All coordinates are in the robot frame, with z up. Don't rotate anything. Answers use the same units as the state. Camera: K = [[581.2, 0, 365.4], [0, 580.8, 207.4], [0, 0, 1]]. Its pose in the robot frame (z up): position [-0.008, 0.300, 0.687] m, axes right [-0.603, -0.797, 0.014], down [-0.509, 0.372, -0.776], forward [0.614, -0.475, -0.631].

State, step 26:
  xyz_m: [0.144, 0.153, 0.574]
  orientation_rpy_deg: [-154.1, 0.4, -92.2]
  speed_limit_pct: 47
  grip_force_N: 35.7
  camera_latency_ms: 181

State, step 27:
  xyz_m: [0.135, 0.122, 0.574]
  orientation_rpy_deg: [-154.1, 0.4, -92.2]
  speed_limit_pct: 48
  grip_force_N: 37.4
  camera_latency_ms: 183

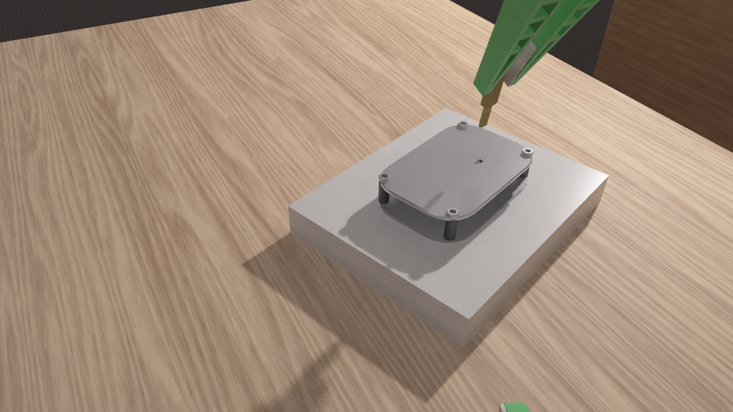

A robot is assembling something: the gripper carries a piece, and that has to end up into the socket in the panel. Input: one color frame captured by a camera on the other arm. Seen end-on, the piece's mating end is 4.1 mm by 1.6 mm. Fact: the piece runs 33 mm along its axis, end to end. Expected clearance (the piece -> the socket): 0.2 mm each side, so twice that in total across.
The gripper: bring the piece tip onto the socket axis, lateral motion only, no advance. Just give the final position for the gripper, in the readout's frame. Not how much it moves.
[0.134, 0.122, 0.574]

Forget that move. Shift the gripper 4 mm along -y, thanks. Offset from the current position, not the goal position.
[0.000, -0.004, 0.000]

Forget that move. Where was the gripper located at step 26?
[0.144, 0.153, 0.574]
